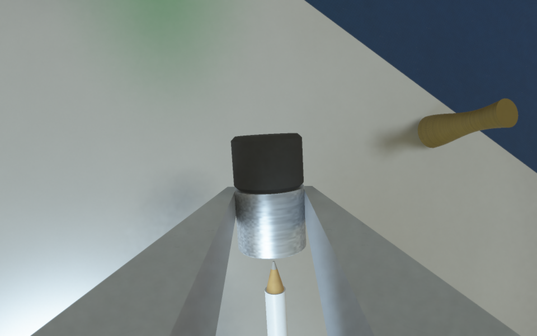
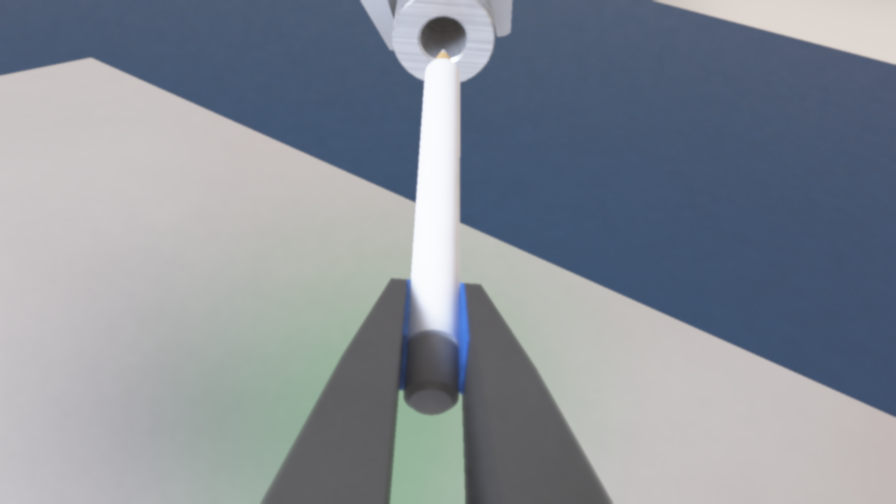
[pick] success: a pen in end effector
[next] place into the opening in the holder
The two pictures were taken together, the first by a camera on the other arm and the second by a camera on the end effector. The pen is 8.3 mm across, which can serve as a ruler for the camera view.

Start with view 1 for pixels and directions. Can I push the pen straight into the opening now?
Yes. It's lined up and straight, so guide it straight in.

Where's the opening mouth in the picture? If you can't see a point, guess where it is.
(272, 245)

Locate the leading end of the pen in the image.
(273, 261)

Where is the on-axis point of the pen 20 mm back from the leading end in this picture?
(276, 308)

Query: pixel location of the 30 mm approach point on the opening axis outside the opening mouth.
(276, 316)

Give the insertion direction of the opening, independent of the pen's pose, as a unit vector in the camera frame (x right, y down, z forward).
[-0.05, -0.99, -0.13]

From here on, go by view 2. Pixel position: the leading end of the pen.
(443, 50)

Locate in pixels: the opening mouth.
(443, 40)

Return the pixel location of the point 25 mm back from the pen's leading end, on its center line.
(441, 104)

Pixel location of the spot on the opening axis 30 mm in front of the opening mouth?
(441, 102)

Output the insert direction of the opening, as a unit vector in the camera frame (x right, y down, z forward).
[0.02, -0.68, 0.74]

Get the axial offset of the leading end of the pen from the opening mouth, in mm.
6.5

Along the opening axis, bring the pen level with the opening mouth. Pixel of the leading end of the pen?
(444, 38)

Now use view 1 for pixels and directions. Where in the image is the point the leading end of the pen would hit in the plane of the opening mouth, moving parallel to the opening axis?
(272, 245)
